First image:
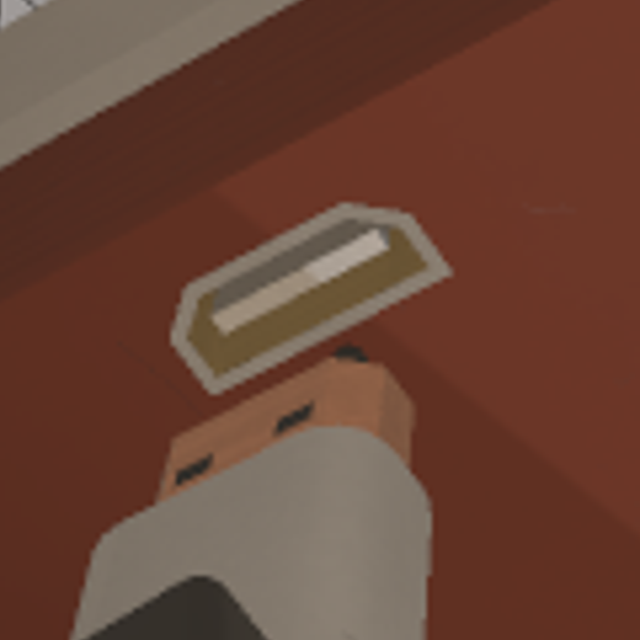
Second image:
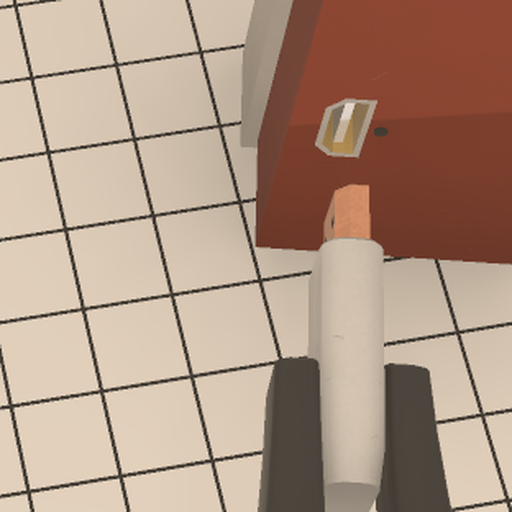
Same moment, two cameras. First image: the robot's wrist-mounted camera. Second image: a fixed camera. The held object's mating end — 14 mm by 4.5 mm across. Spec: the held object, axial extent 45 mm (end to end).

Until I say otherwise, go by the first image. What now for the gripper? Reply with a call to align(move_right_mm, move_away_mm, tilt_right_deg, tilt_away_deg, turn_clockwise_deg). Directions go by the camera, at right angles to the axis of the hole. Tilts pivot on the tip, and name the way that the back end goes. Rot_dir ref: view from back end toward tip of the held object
align(-0.1, -0.1, 0, 0, 0)
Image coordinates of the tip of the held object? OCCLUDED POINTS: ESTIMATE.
[276, 427]
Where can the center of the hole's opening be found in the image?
[297, 290]
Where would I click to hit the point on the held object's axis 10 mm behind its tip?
[257, 549]
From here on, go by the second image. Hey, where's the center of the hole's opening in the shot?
[343, 128]
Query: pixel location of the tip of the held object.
[345, 207]
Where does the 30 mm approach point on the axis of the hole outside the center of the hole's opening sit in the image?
[343, 316]
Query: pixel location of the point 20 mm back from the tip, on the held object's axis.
[345, 334]
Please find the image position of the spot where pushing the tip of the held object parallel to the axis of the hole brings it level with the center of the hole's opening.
[345, 128]
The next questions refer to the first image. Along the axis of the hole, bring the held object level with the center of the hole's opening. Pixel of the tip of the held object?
[299, 293]
